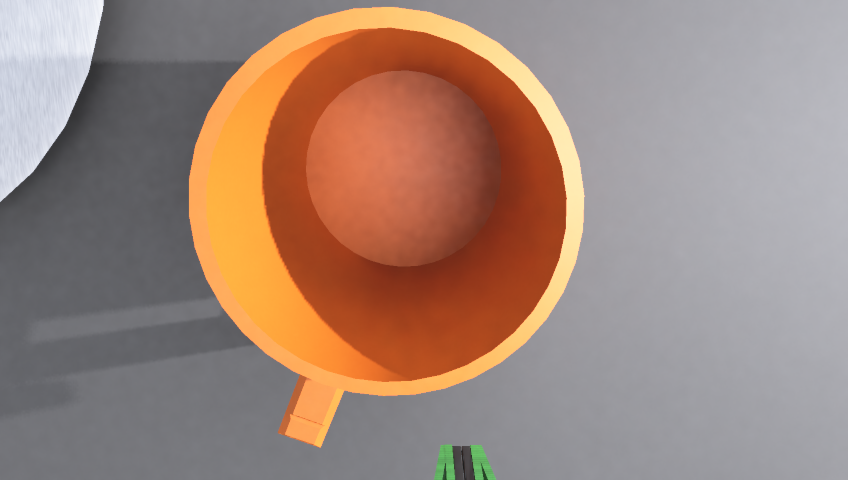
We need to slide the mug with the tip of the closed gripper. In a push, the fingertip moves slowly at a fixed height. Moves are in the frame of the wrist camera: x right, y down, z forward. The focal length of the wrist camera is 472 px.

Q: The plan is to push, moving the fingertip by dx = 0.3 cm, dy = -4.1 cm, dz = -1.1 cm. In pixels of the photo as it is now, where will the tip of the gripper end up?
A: (476, 304)

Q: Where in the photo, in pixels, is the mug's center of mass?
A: (392, 204)

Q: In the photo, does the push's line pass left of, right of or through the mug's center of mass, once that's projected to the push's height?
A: Right of it

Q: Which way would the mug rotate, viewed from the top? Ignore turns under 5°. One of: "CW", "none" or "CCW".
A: CCW

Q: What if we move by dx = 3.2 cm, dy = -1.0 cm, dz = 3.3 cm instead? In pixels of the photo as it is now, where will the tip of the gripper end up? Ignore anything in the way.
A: (549, 381)

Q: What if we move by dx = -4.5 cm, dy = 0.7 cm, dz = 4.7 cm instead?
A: (324, 418)

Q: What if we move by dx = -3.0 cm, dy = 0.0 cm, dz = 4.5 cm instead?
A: (365, 399)

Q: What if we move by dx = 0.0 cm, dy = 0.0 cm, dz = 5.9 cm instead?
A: (448, 386)
